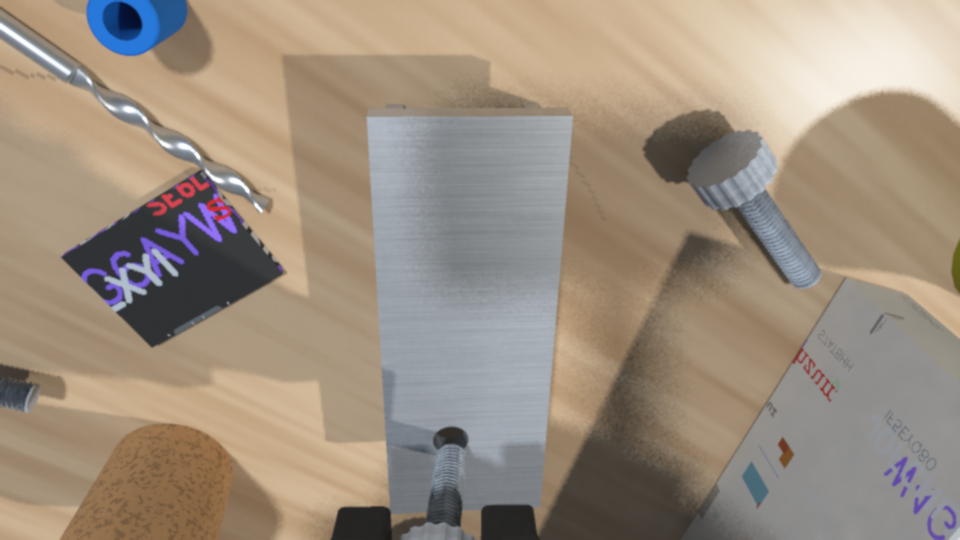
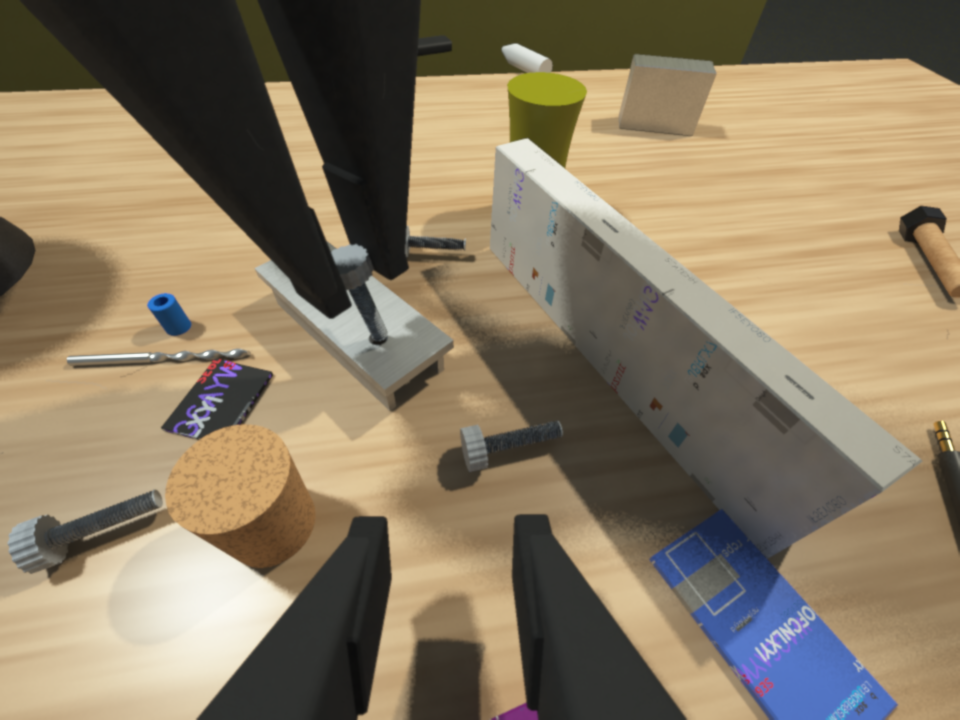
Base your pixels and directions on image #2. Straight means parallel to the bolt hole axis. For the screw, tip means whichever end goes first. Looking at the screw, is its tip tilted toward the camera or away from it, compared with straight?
toward
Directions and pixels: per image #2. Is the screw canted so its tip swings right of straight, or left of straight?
Right
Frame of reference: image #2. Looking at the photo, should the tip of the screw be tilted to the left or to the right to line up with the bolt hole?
To the left.
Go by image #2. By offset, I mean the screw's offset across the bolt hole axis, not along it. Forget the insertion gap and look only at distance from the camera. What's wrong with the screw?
Too close to the camera.
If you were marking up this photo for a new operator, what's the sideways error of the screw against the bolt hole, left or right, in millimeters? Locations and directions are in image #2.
Right, 0.8 mm
